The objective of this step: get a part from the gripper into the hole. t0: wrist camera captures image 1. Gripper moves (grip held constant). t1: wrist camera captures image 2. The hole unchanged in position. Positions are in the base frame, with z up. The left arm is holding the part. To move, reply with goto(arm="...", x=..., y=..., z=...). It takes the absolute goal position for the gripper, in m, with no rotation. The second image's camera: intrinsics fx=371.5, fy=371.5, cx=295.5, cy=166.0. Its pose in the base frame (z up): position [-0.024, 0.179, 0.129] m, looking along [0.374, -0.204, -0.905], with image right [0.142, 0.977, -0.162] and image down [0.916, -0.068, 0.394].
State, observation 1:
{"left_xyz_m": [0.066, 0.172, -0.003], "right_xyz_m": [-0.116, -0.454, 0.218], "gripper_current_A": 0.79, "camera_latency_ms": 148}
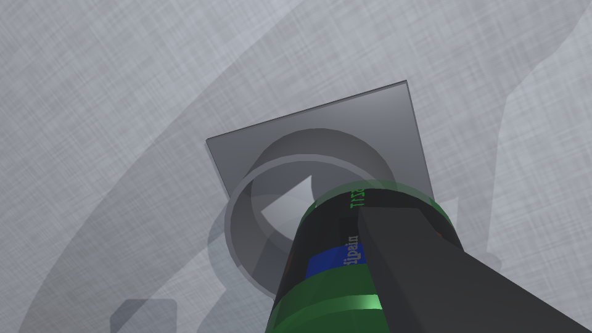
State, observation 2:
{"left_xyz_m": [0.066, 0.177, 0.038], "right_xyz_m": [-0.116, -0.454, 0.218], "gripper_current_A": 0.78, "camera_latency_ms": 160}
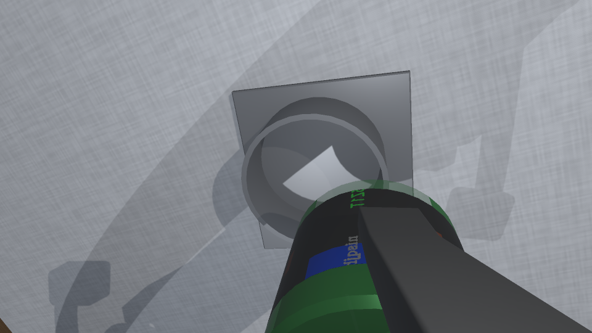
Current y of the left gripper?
0.177
